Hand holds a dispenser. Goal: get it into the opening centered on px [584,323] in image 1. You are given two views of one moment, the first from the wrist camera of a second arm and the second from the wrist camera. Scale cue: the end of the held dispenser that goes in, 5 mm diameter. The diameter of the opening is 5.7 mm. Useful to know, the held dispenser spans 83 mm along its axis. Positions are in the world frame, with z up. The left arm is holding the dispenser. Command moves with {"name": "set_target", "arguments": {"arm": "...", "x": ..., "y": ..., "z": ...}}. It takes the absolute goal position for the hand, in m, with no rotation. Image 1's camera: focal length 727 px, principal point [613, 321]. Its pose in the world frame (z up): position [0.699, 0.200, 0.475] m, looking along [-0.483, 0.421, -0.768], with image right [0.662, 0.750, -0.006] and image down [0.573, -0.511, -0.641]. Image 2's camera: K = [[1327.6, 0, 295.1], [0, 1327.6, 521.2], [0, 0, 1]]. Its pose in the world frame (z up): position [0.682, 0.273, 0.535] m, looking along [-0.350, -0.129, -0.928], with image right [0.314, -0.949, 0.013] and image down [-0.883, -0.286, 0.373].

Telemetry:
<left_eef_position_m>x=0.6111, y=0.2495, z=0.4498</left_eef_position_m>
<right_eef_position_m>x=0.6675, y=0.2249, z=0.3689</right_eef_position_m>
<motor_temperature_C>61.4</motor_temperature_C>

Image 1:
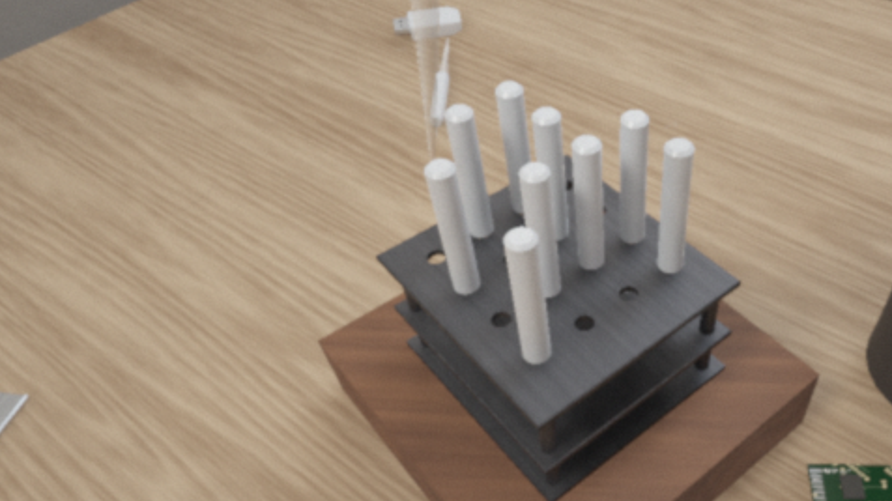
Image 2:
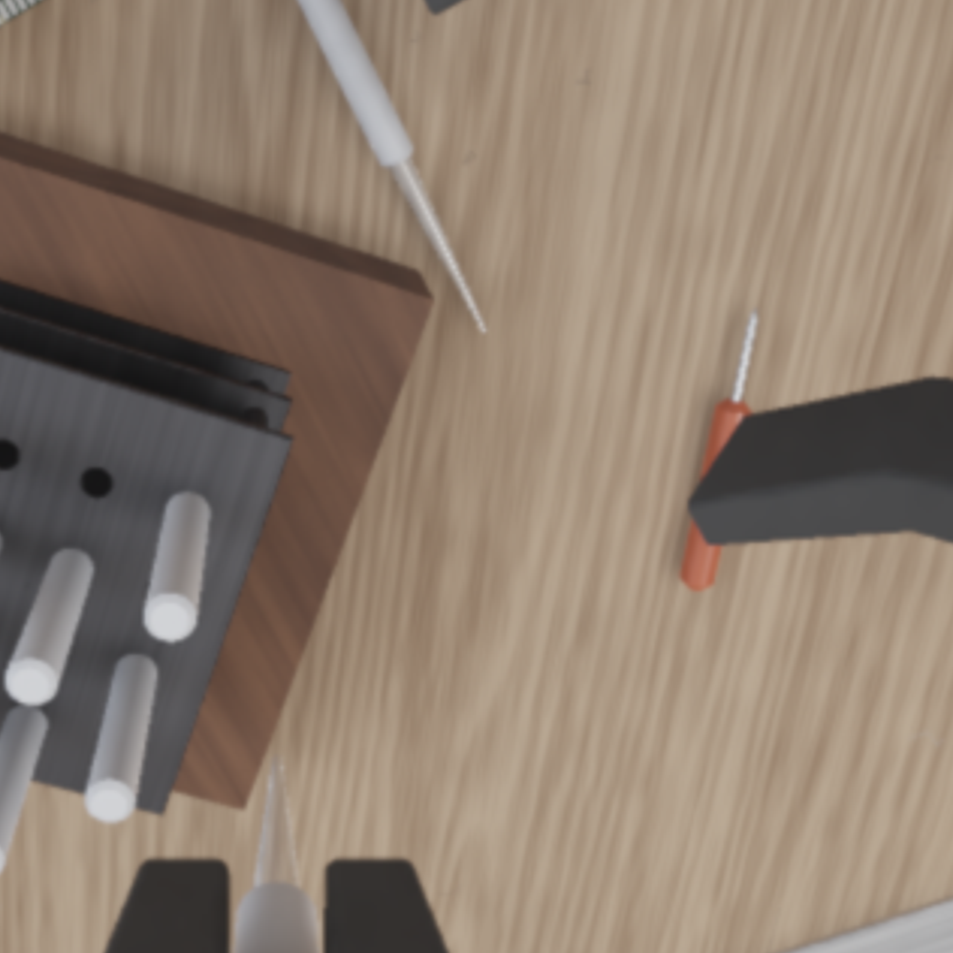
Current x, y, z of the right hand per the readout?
x=0.6675, y=0.2249, z=0.3689
